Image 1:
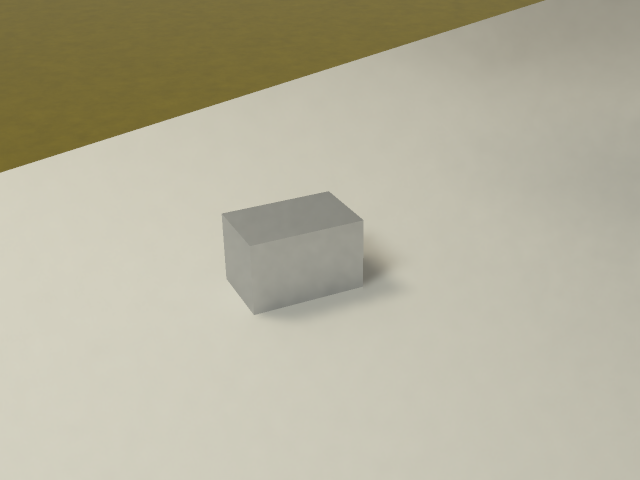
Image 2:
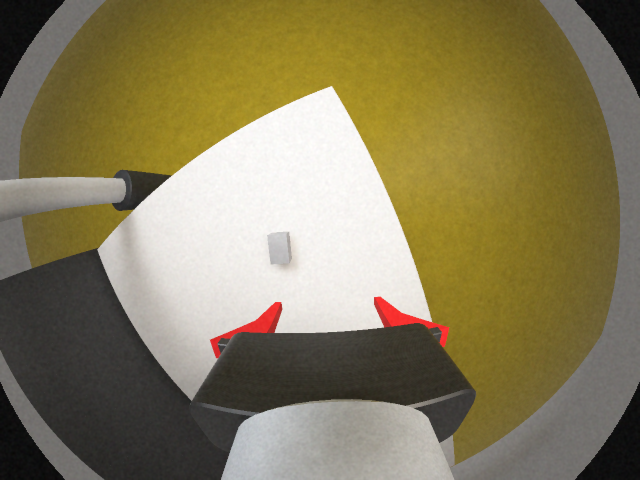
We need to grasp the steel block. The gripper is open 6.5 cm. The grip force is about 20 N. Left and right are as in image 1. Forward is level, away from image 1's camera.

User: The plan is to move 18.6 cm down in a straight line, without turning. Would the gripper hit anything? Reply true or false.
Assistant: false
